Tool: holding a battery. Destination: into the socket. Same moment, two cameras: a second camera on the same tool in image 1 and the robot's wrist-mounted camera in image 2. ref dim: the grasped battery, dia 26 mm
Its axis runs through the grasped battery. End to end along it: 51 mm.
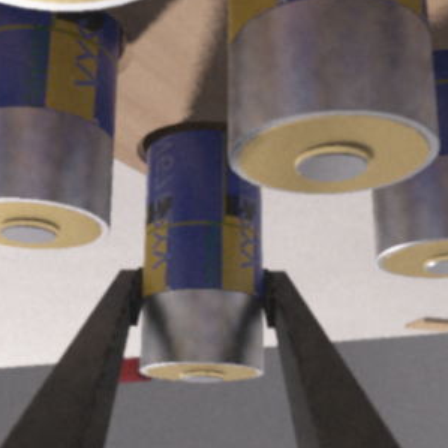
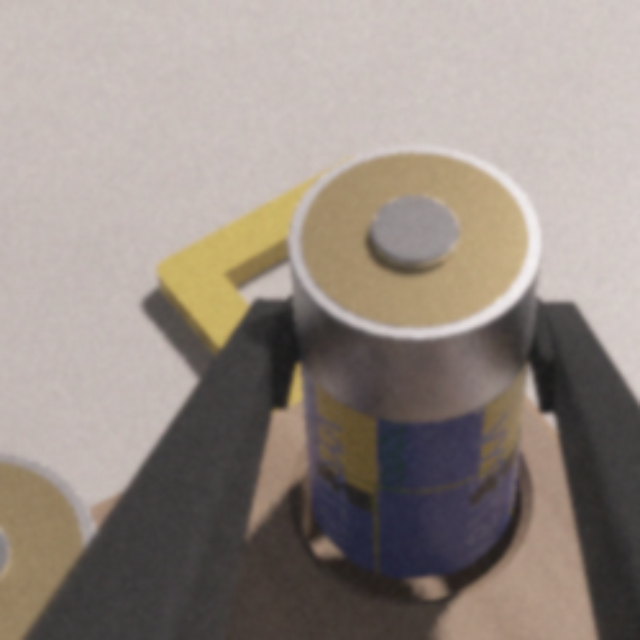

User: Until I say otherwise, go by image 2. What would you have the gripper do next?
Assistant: It's lined up and straight, so push it straight in.
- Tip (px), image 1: (204, 153)
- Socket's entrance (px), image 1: (204, 152)
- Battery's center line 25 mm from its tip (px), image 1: (203, 258)
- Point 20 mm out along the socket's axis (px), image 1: (203, 235)
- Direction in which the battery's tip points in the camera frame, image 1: [0.02, -0.95, 0.30]
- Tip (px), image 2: (412, 487)
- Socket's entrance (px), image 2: (411, 492)
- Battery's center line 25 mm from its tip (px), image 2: (413, 375)
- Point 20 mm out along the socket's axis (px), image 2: (412, 405)
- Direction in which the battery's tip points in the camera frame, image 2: [0.01, 0.63, 0.77]
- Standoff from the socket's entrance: 0.2 mm
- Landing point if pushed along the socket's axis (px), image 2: (412, 488)
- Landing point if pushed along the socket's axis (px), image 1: (204, 153)

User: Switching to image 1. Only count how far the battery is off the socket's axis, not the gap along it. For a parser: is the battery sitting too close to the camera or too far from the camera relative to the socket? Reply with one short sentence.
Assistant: It is too far from the camera.

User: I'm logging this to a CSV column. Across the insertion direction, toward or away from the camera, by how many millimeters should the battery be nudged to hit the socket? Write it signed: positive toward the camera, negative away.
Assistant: 0.6
